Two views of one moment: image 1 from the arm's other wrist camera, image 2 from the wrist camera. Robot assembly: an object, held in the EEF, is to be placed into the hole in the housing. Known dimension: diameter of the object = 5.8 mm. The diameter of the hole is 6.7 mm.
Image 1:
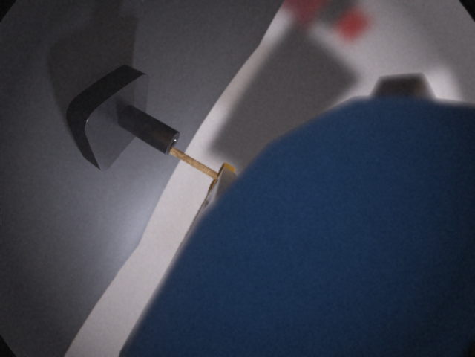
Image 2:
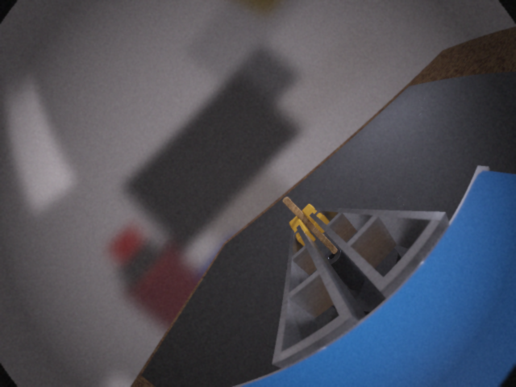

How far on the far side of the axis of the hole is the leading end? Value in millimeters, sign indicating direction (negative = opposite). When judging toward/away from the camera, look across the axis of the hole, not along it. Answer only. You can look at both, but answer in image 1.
+2.1
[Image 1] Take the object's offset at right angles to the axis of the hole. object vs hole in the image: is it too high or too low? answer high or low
low
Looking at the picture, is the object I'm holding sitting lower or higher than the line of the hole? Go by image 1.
lower
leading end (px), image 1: (170, 149)
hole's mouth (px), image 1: (173, 143)
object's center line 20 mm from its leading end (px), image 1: (192, 162)
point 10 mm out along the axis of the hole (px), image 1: (183, 150)
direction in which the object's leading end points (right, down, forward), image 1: [-0.85, -0.49, -0.19]
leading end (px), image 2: (335, 251)
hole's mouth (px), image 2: (331, 255)
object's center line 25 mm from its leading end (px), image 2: (319, 235)
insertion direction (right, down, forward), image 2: [0.71, 0.70, 0.11]
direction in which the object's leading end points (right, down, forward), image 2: [0.71, 0.70, 0.11]
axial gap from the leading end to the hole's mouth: 0.1 mm
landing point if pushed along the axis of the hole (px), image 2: (335, 252)
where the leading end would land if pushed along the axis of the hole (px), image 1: (170, 149)
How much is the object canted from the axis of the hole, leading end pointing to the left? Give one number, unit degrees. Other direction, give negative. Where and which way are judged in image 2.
0
